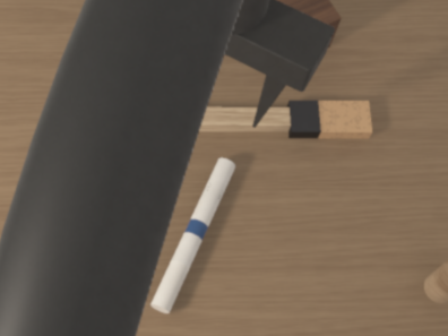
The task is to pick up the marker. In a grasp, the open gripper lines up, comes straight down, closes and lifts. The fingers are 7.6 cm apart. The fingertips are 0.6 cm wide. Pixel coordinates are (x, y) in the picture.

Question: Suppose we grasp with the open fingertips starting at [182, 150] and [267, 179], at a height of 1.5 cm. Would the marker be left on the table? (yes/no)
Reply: yes
